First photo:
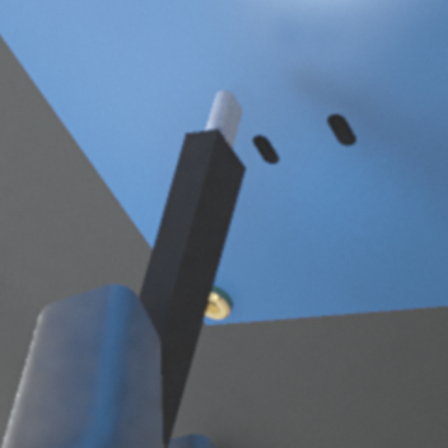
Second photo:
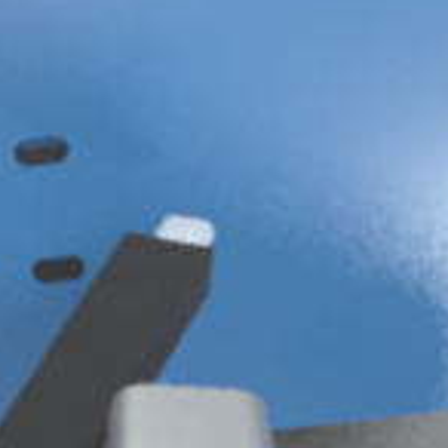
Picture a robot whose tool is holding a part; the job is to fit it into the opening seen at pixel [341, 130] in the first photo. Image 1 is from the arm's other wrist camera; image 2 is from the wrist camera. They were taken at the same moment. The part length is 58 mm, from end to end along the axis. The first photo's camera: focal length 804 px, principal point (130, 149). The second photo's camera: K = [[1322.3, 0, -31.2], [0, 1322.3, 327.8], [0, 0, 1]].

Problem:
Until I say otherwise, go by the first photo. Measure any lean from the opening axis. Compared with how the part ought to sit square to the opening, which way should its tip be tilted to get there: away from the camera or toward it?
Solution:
Away from the camera
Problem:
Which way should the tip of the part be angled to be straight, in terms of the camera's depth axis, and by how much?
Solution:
Away from the camera, 10°
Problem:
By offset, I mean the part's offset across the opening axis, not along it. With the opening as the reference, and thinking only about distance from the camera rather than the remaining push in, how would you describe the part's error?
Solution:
Closer to the camera than the target
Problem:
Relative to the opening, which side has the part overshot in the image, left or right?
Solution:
Left
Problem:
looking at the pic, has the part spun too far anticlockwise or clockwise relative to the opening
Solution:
clockwise
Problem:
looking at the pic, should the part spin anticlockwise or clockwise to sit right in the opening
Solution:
anticlockwise
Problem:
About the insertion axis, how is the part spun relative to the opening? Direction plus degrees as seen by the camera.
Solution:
CW 12°
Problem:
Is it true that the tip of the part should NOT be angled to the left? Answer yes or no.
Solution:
yes
